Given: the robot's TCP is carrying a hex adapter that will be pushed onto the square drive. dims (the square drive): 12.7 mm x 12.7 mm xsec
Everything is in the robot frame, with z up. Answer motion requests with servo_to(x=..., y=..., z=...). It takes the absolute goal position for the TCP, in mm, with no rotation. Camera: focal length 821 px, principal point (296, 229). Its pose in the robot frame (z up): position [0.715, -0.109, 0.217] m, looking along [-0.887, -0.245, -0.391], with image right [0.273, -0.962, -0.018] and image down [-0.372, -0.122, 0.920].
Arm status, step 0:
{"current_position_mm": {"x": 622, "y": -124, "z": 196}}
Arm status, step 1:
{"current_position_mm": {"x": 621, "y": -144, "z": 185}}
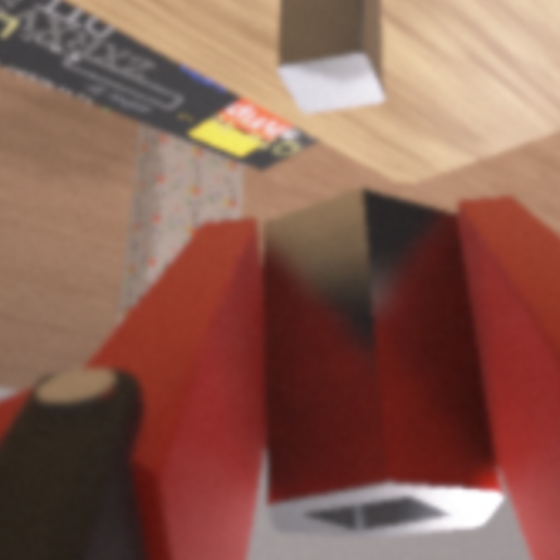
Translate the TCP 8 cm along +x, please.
servo_to(x=701, y=-144, z=185)

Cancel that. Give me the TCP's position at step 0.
{"x": 622, "y": -124, "z": 196}
